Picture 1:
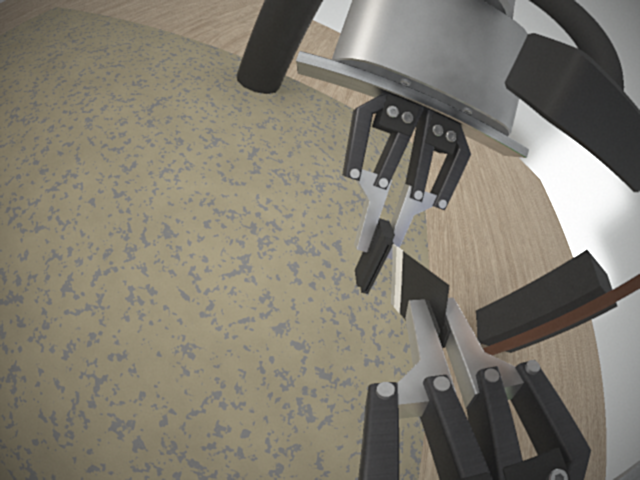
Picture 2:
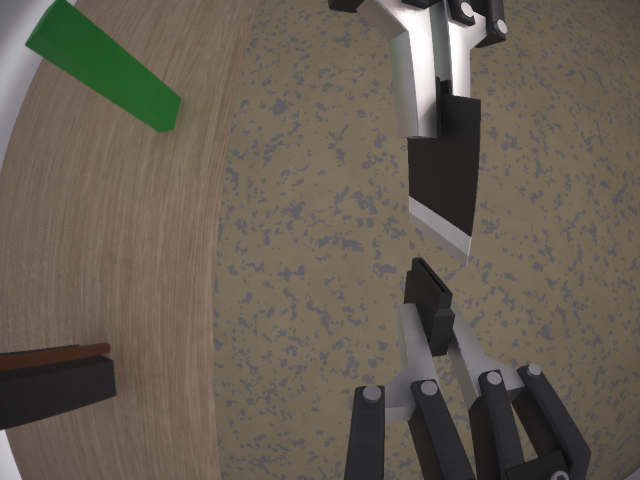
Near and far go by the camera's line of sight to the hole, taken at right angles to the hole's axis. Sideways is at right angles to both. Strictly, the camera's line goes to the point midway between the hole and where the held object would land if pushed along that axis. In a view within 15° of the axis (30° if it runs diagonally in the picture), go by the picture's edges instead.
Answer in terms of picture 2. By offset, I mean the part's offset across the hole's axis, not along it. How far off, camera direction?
8.4 mm too close to the camera.
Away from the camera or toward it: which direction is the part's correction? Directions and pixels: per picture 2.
Away from the camera.
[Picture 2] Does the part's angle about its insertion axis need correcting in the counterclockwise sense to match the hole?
No.
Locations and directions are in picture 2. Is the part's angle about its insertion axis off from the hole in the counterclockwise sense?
Yes.
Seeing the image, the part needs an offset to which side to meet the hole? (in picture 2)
The left
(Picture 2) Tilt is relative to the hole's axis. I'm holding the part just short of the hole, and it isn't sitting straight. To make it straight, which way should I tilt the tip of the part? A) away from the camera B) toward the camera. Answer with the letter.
B
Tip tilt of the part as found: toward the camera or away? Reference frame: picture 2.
As found, the tip is tilted 18° away from the camera.
